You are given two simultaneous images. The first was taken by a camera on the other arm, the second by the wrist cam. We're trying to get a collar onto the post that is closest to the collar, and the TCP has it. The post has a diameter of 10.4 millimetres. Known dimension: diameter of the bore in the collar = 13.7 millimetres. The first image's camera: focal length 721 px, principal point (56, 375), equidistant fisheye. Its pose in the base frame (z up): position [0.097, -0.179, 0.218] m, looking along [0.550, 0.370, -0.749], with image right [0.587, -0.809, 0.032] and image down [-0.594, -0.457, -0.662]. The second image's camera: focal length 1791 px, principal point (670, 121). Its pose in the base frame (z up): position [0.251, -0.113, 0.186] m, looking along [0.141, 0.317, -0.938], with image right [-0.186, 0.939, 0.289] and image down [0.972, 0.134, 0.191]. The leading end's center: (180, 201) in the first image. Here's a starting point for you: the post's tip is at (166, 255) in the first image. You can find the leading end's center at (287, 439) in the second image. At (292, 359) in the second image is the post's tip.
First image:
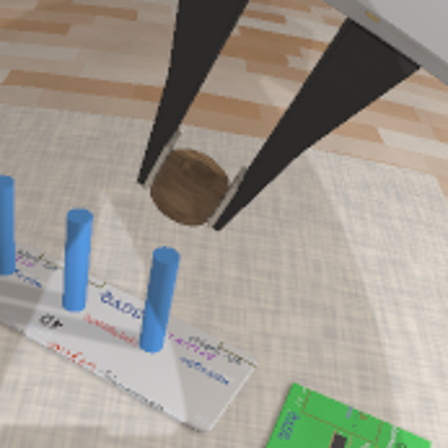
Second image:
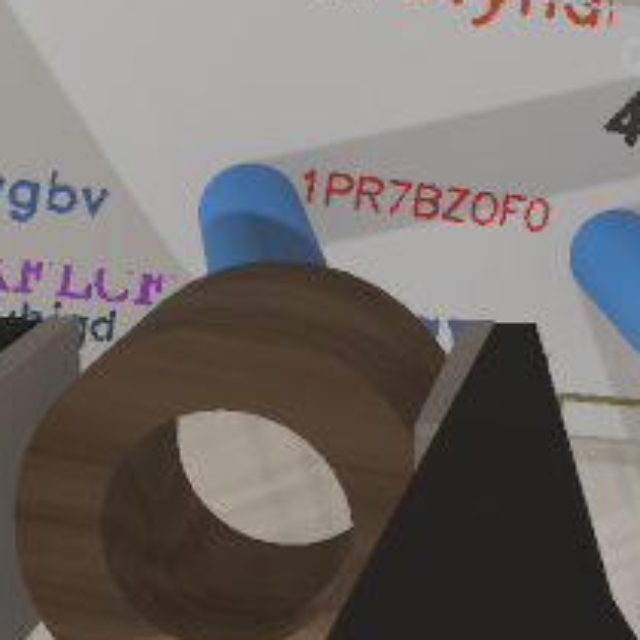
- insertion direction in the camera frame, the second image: [-0.29, -0.19, 0.94]
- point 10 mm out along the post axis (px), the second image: (305, 402)
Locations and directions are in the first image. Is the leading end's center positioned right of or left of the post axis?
right
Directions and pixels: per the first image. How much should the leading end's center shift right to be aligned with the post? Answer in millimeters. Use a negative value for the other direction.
-1.7
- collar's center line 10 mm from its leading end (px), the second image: (247, 500)
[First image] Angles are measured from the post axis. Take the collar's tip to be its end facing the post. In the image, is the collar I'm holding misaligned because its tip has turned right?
No
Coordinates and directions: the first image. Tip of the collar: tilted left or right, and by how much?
Left by 17°
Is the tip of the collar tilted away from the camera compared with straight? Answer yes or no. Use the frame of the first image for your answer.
yes
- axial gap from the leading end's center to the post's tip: 28.0 mm
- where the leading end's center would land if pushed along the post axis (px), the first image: (169, 263)
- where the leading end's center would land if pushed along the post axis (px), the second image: (255, 309)
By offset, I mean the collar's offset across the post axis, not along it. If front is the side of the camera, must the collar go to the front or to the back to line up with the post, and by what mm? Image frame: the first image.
To the back, 4.7 mm.
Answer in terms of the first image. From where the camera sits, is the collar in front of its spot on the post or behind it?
in front
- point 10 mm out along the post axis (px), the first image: (170, 234)
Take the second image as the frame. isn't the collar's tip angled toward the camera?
no
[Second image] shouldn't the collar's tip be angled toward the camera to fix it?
yes
